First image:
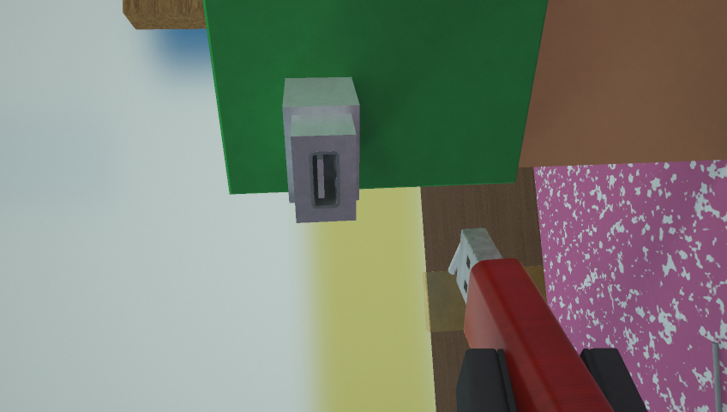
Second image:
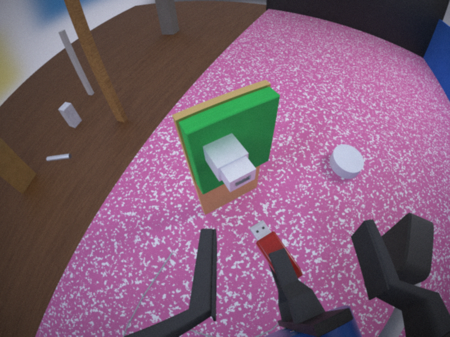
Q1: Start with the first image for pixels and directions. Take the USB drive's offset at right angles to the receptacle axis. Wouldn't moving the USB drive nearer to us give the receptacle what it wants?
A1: Yes
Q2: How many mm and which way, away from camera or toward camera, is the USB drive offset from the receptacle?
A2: 10.5 mm away from the camera.
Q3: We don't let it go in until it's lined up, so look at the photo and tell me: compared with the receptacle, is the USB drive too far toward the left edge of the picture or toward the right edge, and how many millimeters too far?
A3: Toward the right edge, 23.8 mm
